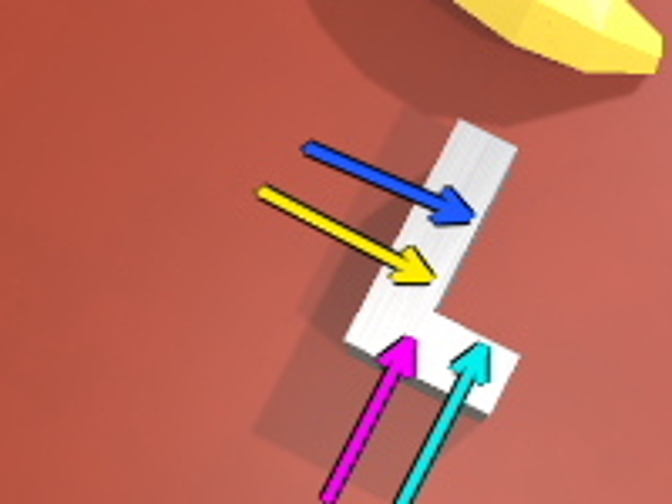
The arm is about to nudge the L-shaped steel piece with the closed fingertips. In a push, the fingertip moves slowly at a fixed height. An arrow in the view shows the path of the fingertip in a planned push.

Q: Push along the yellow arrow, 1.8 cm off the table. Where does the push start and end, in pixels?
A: From [262, 191] to [426, 276]

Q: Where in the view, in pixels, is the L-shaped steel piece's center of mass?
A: [436, 286]

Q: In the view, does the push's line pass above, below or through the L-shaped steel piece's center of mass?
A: Through it

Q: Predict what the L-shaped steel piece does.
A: It slides along with almost no turn.
